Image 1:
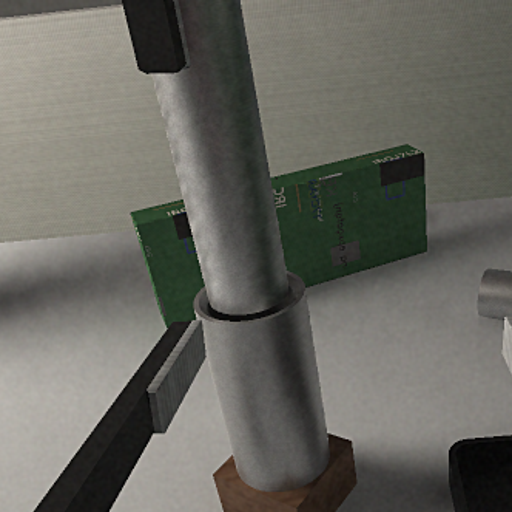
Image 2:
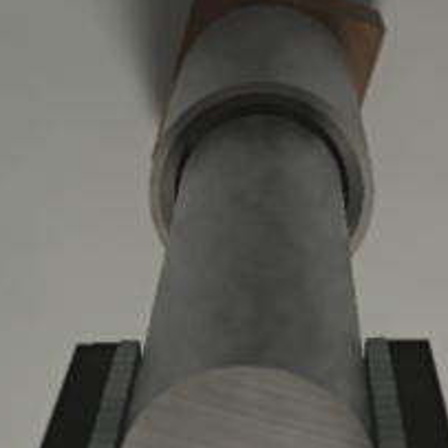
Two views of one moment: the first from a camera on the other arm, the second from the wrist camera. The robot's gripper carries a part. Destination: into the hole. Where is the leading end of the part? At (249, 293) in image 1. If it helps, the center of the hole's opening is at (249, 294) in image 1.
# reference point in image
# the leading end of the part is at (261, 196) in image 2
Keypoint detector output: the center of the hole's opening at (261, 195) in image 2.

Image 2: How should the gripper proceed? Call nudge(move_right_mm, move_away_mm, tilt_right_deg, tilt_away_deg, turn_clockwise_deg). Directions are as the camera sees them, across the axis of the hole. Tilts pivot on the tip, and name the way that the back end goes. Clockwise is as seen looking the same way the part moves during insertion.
nudge(0.0, 0.0, 0, 0, 0)
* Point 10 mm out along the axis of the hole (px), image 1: (242, 262)
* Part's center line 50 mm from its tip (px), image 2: (255, 322)
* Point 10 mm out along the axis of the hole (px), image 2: (260, 215)
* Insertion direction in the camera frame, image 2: [0.03, -0.44, 0.90]
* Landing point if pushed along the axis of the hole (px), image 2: (261, 195)
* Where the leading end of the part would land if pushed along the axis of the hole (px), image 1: (249, 294)
